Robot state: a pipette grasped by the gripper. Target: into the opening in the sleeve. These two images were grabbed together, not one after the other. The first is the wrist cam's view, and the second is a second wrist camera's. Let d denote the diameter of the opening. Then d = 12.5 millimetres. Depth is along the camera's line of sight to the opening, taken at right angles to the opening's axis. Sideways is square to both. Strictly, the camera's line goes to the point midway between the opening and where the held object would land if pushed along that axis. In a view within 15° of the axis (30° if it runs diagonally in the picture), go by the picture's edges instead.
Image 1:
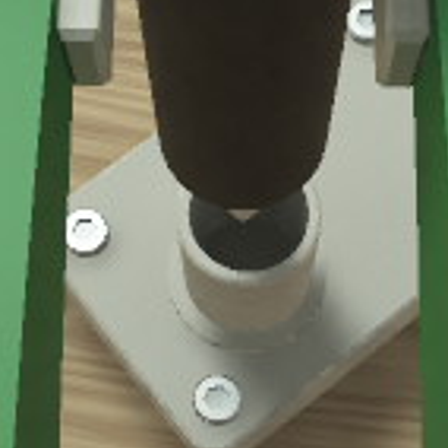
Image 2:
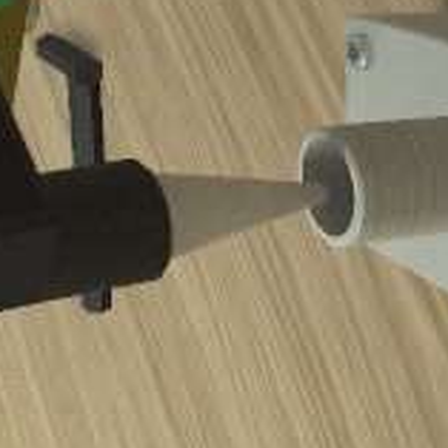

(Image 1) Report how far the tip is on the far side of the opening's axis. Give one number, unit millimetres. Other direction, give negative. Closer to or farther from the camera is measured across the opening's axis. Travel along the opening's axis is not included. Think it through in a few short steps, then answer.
Image 1: tip at (242, 210), opening at (248, 213)
Image 2: tip at (324, 192), opening at (327, 187)
Let g be the gap along the axis, d the offset away from image 1's camera, and s the offset to the right in image 1
s ≈ -0.6 mm
In image 1 it looks 0.3 mm out along the axis: 0.29 g + 0.96 d + 0.01 s = 0.3
In image 2 it looks 0.5 mm out along the axis: 0.87 g + 0.42 d + 0.26 s = 0.5
Solving: g = 0.7 mm, d = 0.1 mm
Answer: +0.1
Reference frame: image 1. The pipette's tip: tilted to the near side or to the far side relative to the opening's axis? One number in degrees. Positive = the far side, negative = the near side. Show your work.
If it were straight, the pipette would be seen about 17° from end-on
It's seen about 17° from end-on
Its rear end leans 17 - 17 = 0°
Answer: 0
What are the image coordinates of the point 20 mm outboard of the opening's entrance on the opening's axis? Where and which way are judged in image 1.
(250, 148)
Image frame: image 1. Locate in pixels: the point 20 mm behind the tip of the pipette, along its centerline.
(242, 144)
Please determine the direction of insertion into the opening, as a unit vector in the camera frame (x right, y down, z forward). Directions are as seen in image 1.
[0.01, 0.50, 0.87]
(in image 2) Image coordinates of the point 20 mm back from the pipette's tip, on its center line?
(173, 214)
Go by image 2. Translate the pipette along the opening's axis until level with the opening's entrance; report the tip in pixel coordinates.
(329, 192)
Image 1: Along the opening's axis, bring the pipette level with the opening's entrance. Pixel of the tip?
(242, 212)
